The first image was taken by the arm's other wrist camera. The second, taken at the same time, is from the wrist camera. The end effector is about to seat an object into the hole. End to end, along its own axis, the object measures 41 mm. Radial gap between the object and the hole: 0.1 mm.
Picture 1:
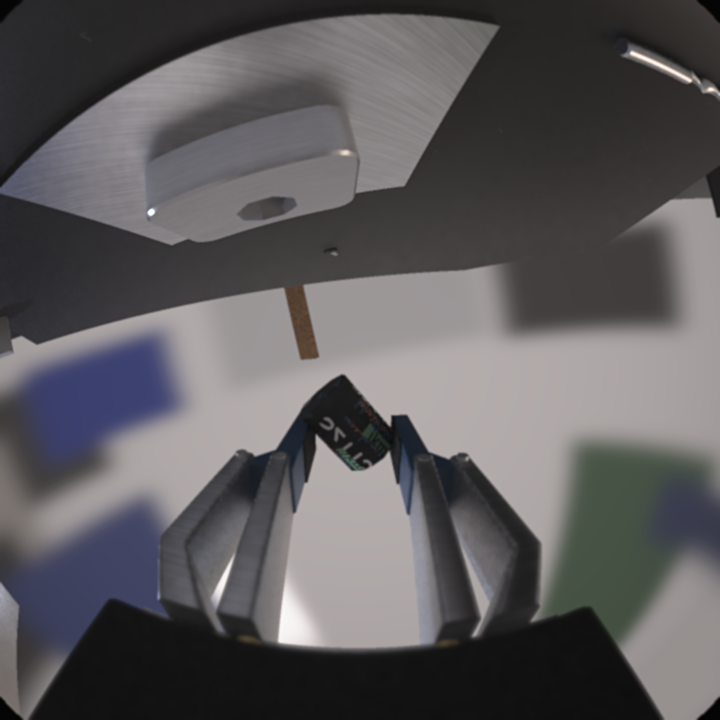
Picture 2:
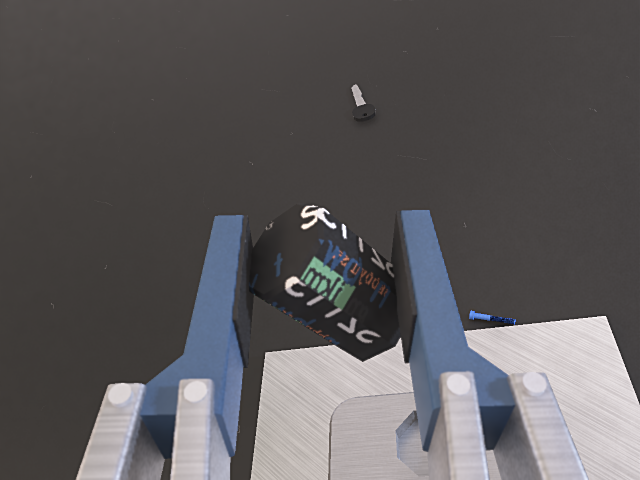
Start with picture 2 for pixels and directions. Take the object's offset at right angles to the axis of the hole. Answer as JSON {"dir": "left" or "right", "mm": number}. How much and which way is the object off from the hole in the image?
{"dir": "left", "mm": 6}
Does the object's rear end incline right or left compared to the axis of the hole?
Left
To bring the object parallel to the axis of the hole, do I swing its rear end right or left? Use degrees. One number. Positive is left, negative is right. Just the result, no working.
-27
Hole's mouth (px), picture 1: [267, 209]
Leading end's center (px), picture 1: [320, 393]
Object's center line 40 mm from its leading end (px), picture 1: [372, 450]
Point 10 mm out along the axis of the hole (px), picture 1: [270, 227]
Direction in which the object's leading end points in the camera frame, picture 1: [-0.64, -0.76, -0.15]
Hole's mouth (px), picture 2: [430, 441]
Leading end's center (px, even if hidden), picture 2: [377, 316]
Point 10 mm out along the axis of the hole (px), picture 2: [427, 431]
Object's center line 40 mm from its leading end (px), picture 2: [284, 250]
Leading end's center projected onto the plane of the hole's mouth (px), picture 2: [415, 442]
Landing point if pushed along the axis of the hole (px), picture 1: [279, 205]
